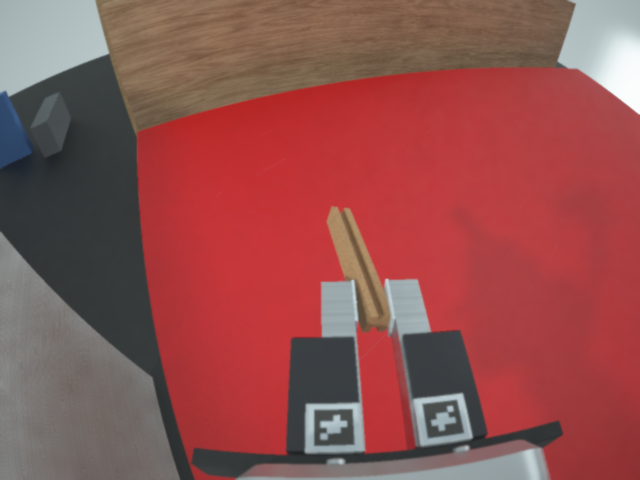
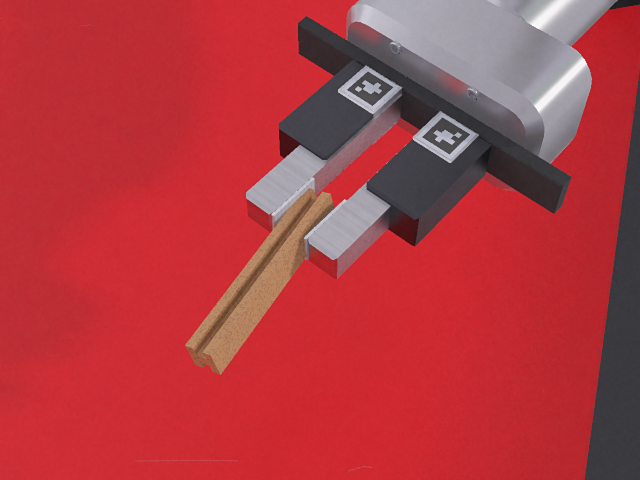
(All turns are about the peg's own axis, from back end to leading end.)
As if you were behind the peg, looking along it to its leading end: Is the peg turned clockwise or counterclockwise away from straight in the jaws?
clockwise
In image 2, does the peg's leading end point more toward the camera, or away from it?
toward
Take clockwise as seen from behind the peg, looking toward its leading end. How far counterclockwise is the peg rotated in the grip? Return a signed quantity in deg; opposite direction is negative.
-16
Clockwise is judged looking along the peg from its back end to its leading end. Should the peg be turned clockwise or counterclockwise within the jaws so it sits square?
counterclockwise
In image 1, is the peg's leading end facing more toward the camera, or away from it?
away
